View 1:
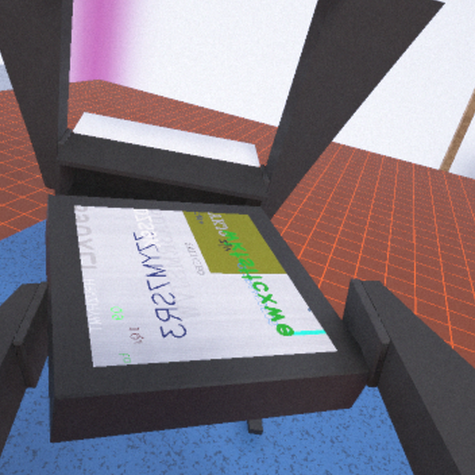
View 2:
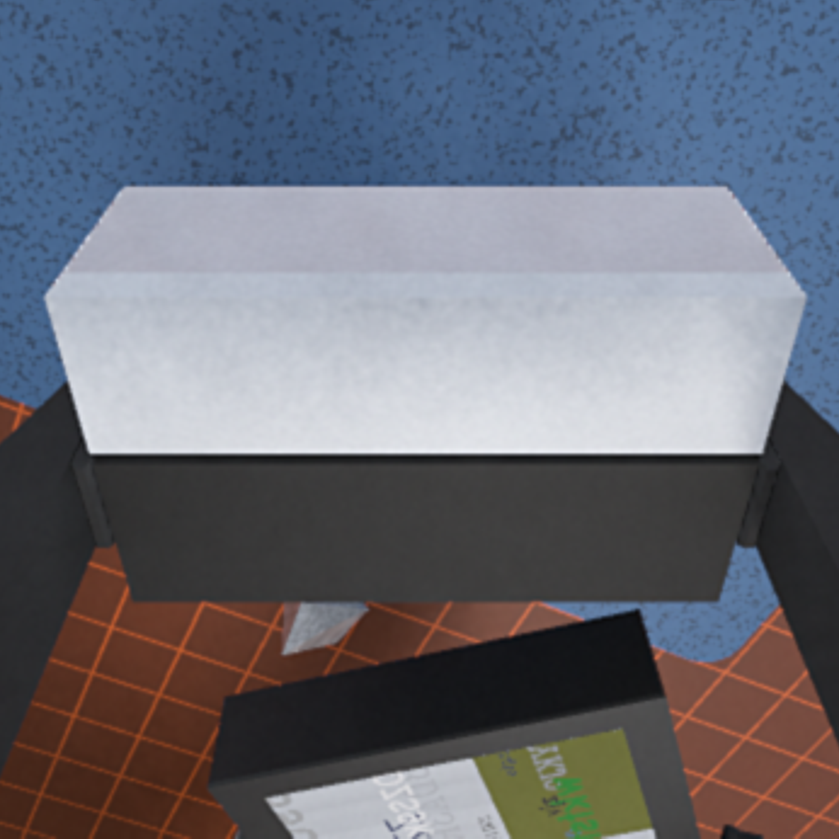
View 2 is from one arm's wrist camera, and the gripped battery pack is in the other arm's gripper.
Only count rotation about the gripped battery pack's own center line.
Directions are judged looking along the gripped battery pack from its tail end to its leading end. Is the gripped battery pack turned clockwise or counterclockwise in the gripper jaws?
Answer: clockwise
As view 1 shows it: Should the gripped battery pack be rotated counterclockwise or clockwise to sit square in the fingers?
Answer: counterclockwise
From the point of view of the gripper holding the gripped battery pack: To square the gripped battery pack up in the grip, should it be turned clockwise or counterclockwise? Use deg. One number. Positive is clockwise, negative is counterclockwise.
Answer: -15
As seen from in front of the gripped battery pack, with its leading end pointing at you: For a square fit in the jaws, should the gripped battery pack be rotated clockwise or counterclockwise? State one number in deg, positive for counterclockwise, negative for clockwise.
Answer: -15
